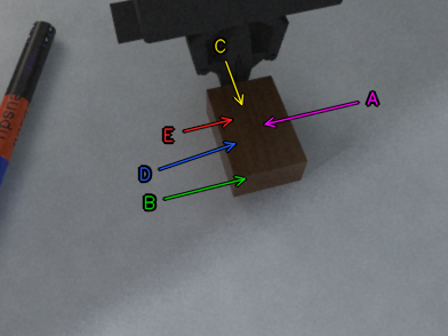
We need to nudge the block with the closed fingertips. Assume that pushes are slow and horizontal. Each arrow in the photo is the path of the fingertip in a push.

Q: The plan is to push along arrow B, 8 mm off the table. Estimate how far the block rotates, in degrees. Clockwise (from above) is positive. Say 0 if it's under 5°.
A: -32

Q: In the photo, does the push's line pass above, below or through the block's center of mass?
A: Below it

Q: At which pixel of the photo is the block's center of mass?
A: [252, 134]

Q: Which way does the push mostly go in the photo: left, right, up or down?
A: right

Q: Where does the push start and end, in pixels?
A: From [164, 198] to [244, 178]
